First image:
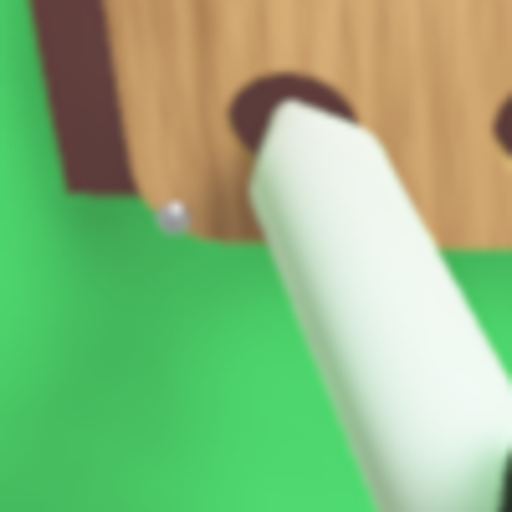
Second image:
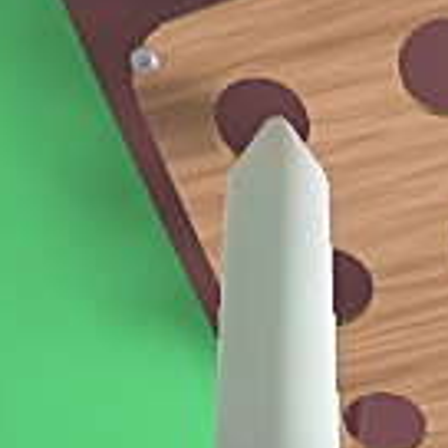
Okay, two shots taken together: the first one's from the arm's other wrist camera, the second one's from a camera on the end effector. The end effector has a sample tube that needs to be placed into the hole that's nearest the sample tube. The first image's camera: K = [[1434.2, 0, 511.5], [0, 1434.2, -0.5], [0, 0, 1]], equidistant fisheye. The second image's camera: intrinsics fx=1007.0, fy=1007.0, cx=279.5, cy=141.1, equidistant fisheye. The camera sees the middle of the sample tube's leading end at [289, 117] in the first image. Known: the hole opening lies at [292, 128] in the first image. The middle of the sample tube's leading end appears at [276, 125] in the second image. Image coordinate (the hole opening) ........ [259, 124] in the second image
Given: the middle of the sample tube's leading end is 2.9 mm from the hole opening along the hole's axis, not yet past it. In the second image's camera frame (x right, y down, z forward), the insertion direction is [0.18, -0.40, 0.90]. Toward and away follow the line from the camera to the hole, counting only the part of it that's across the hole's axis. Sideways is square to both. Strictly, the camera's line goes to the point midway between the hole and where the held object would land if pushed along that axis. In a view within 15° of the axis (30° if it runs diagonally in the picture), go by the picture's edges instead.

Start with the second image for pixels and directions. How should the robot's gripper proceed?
Tilt the sample tube's tail end 17° left and 13° to the near side, pivoting on its leading end. Shift the sample tube 3.2 mm left and 2.8 mm to the far side. Then push it straight in.
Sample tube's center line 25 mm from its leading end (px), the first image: [334, 215]
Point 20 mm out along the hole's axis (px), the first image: [274, 214]
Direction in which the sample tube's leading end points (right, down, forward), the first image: [-0.36, -0.45, 0.82]
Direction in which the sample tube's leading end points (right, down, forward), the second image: [0.00, -0.67, 0.74]
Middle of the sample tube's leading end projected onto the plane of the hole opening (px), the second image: [279, 119]
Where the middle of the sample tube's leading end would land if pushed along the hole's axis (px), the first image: [292, 105]
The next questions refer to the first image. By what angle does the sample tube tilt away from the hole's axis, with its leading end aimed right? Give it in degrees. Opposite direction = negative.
-20
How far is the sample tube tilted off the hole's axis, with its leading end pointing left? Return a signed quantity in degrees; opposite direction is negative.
20
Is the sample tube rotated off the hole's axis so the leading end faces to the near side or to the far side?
Far side
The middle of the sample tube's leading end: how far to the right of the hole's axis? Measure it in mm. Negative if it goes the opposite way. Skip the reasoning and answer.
-0.7
